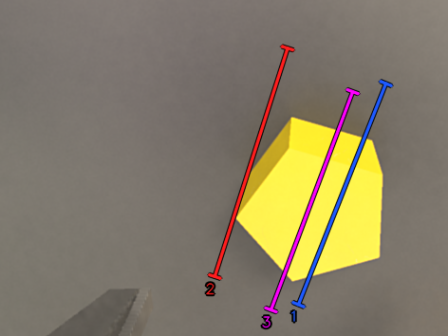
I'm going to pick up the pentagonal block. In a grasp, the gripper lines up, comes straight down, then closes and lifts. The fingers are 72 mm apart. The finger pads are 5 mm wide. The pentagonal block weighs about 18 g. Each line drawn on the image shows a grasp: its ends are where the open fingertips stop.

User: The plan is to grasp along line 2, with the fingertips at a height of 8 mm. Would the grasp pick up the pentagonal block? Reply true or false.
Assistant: false
